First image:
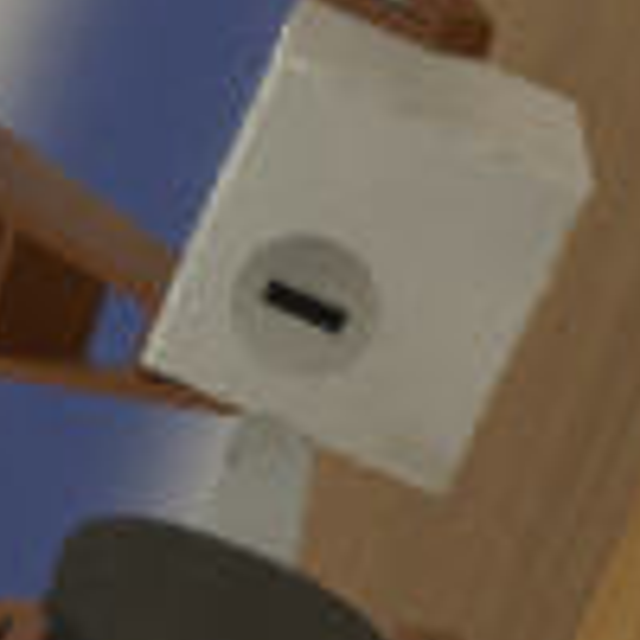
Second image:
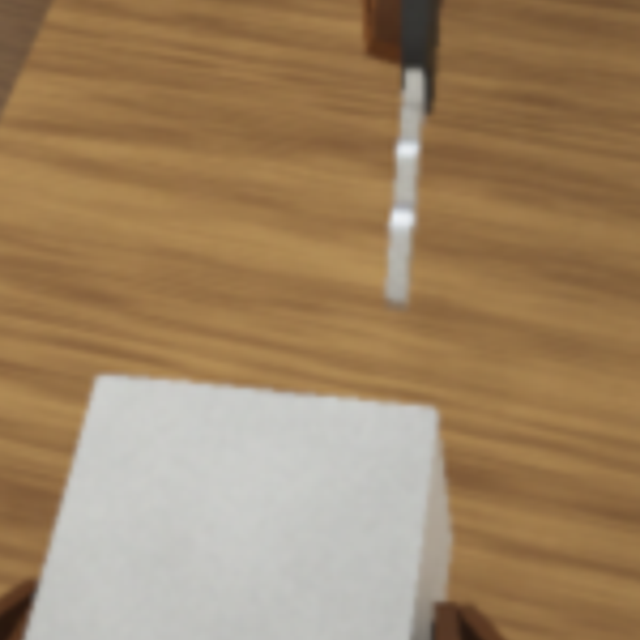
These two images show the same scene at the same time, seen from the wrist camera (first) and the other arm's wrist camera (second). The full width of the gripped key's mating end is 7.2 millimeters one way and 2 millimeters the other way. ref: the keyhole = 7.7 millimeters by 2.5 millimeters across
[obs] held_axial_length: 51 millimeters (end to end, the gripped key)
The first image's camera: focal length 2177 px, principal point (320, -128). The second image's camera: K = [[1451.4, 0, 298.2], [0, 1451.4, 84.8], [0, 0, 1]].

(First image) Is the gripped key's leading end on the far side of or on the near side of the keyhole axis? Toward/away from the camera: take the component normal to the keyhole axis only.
far side
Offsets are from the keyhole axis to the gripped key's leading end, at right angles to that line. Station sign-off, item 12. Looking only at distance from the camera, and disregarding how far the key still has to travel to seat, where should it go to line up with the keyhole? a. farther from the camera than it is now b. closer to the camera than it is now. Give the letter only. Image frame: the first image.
b
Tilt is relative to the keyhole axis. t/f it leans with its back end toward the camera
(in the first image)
true
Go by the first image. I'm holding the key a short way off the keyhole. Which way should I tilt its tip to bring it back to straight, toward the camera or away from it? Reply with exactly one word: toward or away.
toward
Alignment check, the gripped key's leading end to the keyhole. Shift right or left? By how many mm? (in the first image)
right, 0.8 mm
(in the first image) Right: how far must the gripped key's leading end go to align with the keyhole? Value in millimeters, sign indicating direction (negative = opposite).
+0.8
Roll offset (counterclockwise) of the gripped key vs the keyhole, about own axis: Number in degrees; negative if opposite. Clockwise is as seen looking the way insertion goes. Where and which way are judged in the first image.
+2
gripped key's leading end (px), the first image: (270, 426)
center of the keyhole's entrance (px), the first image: (304, 306)
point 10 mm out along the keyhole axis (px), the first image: (296, 348)
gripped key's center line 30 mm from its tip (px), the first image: (236, 580)
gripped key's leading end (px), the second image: (396, 305)
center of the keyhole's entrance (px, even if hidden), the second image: (325, 444)
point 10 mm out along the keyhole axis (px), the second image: (341, 350)
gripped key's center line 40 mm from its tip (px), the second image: (422, 5)
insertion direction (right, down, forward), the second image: [-0.17, 0.79, -0.59]
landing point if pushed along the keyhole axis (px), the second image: (375, 450)
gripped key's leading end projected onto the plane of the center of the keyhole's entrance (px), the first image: (285, 354)
